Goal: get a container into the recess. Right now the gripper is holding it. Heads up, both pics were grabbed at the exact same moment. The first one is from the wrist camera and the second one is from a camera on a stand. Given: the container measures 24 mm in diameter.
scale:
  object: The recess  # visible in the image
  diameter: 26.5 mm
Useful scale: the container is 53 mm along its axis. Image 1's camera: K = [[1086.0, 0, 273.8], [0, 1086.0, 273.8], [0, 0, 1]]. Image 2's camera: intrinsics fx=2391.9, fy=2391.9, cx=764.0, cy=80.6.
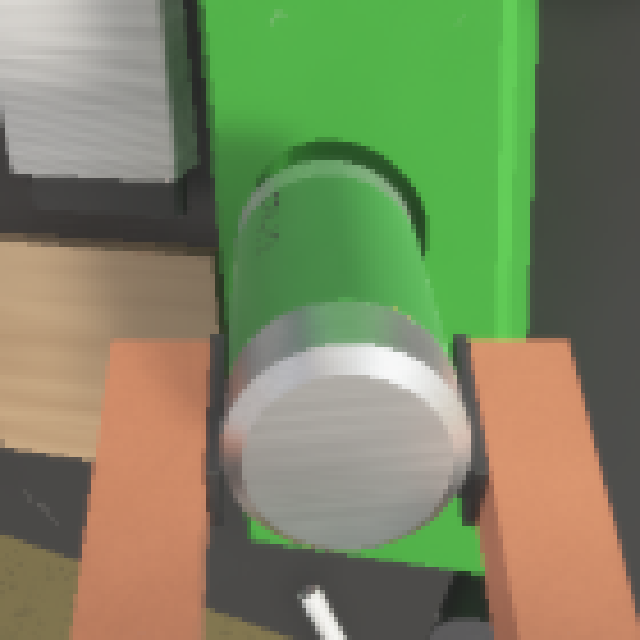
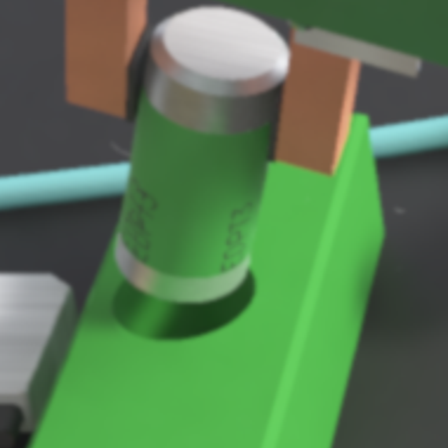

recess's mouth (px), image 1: (336, 228)
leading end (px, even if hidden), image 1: (324, 236)
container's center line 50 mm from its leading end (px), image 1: (345, 449)
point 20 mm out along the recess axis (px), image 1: (296, 287)
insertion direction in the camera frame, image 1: [0.30, -0.41, 0.86]
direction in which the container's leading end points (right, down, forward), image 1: [0.00, -0.44, 0.90]
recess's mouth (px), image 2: (184, 294)
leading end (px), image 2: (180, 264)
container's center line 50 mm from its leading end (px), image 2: (220, 54)
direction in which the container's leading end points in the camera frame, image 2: [-0.28, 0.77, 0.57]
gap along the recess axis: 6.1 mm
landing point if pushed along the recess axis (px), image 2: (185, 290)
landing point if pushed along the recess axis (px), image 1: (335, 220)
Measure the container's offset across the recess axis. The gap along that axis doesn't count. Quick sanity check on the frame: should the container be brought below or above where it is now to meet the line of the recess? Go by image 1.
Below
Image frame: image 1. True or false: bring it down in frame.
True
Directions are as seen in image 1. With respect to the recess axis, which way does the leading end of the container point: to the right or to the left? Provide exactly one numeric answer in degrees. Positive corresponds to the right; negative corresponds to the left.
-17
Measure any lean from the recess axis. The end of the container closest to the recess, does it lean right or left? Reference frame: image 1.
It leans left.
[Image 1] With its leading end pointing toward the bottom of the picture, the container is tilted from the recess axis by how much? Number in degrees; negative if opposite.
0
